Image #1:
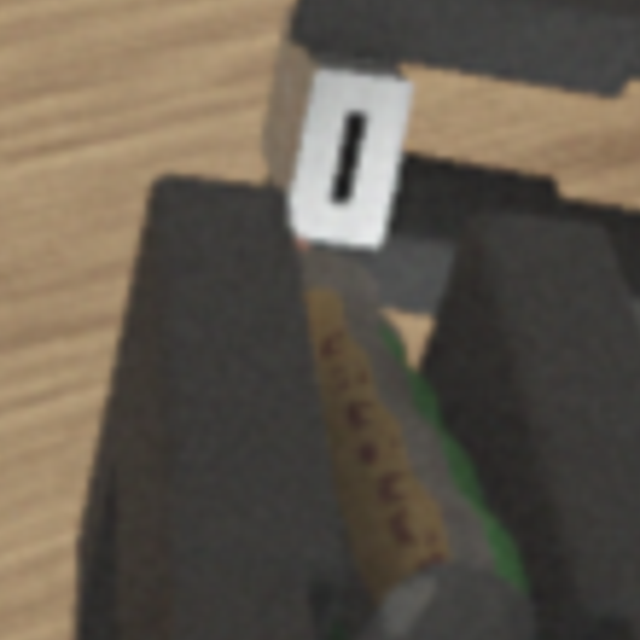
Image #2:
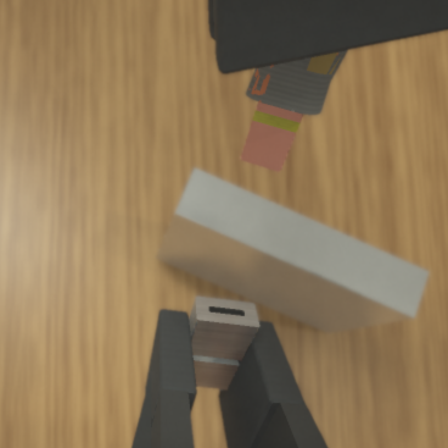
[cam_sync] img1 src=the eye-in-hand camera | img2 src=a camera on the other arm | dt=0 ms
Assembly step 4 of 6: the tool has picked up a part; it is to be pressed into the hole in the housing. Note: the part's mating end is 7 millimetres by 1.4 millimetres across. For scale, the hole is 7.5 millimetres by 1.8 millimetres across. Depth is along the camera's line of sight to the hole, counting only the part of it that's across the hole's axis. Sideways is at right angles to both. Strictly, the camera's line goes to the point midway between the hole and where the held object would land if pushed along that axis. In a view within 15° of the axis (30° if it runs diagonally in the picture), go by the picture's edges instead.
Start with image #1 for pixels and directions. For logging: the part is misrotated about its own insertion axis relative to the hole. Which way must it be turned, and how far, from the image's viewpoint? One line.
counterclockwise 21.7 degrees

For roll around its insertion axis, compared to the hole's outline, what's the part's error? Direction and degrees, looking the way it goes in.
Clockwise 21.7°

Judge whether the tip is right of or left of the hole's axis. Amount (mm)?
left, 7.6 mm

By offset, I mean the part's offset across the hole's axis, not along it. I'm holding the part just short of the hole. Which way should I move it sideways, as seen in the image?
Right.

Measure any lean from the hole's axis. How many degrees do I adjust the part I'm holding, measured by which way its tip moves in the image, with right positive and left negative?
2.0°

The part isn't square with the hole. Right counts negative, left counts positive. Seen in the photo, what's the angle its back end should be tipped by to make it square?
2.0°

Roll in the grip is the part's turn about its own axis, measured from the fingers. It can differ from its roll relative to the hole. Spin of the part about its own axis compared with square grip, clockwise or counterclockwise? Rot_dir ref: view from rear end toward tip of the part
clockwise

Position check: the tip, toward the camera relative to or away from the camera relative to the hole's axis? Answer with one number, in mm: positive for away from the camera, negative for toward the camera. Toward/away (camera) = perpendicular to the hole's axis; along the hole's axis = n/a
-3.2

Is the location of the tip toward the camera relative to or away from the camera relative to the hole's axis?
toward

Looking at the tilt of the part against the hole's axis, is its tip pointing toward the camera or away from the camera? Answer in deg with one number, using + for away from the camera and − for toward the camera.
-1.2

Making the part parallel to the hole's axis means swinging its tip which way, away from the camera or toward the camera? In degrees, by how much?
away, 1.2 degrees
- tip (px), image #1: (268, 280)
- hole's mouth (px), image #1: (348, 159)
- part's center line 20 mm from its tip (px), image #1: (322, 423)
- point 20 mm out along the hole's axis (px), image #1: (390, 250)
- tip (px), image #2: (260, 164)
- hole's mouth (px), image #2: (226, 311)
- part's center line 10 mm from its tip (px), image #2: (284, 99)
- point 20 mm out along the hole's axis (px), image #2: (260, 225)
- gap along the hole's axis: 26.4 mm
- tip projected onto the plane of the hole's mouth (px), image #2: (219, 284)
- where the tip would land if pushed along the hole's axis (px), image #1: (235, 156)

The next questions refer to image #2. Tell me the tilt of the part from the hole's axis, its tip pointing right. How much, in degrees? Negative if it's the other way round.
-0.7

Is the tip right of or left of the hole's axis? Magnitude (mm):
left, 3.4 mm

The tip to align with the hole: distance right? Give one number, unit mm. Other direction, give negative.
+3.4
